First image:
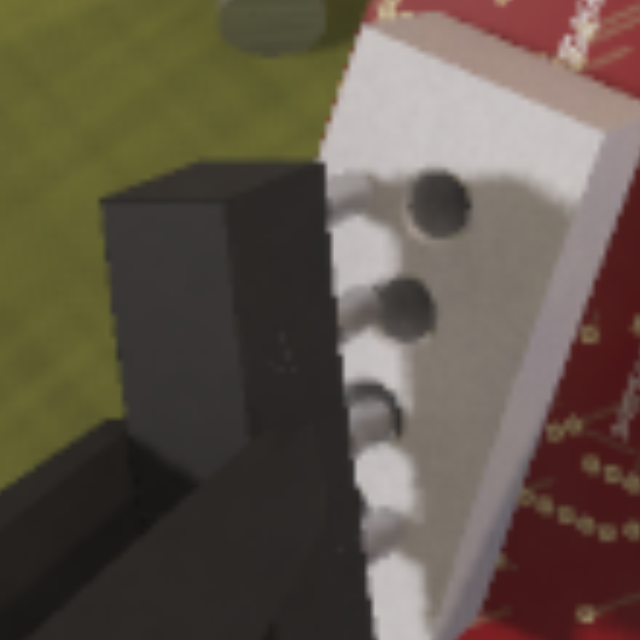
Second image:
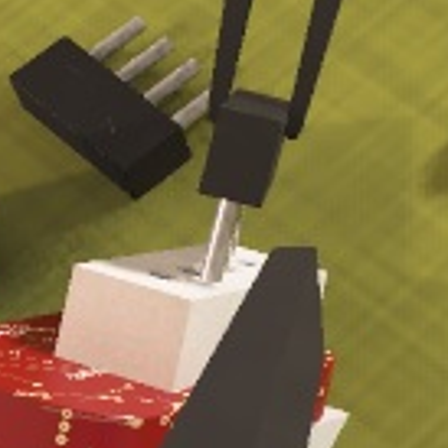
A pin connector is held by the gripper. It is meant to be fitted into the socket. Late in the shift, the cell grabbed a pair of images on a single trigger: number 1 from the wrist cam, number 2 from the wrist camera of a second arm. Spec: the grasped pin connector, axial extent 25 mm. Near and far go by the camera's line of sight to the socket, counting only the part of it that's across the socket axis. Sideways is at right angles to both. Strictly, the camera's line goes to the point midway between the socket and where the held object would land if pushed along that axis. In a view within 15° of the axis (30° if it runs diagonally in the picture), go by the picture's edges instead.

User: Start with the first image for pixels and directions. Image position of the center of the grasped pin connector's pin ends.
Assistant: (367, 363)
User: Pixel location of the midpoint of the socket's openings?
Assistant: (384, 363)
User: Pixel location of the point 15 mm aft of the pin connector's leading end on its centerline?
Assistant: (270, 426)
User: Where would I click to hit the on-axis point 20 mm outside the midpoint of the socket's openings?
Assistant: (261, 441)
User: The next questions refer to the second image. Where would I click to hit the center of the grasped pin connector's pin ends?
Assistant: (216, 266)
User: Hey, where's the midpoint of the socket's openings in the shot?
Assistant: (208, 268)
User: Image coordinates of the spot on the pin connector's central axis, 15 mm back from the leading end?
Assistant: (241, 169)
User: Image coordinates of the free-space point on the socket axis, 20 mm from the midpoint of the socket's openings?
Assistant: (237, 139)
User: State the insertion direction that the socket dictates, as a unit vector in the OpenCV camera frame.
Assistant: [-0.23, 0.97, 0.05]
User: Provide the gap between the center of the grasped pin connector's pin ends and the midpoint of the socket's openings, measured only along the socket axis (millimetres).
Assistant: 0.6
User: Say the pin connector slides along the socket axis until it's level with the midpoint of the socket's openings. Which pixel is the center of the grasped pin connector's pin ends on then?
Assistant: (215, 270)
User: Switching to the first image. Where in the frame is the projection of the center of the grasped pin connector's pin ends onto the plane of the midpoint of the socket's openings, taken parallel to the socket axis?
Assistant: (370, 361)
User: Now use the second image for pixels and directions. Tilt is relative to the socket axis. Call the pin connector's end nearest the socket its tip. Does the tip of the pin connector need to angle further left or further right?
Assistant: Further right
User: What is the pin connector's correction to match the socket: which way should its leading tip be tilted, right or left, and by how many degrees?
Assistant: Right, 1.7 degrees
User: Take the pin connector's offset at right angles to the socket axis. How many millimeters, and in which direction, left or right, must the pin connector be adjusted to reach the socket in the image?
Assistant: 1.1 mm, left
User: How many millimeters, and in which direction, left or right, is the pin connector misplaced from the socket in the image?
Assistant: 1.1 mm, right
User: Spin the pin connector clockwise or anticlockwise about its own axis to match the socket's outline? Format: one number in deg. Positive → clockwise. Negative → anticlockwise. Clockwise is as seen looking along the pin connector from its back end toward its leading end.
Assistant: 23.8
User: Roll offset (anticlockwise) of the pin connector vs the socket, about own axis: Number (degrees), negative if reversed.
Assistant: 23.8
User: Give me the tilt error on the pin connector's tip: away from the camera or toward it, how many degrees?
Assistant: Toward the camera, 1.6°
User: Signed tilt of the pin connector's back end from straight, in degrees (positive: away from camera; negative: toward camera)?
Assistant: +1.6°
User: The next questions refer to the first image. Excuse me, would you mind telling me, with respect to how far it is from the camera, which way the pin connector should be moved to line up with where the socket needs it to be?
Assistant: Nearer the camera
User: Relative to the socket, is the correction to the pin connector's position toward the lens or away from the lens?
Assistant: Toward the lens
